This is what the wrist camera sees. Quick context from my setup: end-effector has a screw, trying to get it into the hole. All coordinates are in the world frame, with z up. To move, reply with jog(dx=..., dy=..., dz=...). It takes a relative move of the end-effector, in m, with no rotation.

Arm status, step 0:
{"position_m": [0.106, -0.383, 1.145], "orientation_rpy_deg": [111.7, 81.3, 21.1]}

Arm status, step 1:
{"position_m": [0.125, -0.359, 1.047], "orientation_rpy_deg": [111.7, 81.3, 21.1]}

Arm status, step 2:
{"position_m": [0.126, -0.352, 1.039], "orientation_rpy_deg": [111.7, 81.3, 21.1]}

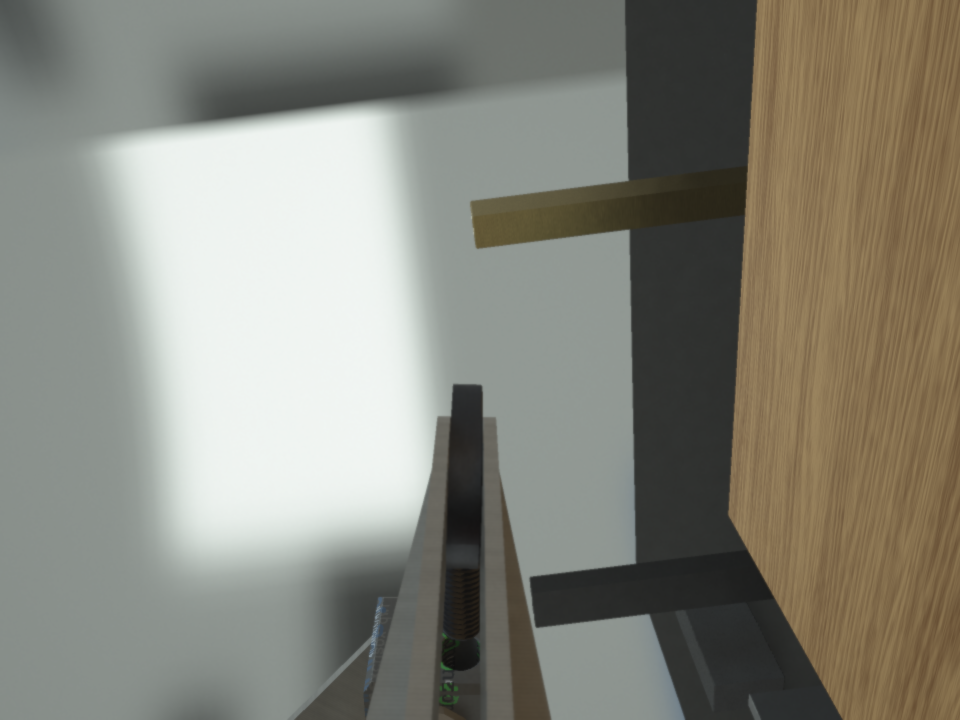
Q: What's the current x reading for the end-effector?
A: 0.126 m
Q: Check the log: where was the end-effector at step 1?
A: [0.125, -0.359, 1.047]
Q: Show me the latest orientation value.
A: [111.7, 81.3, 21.1]
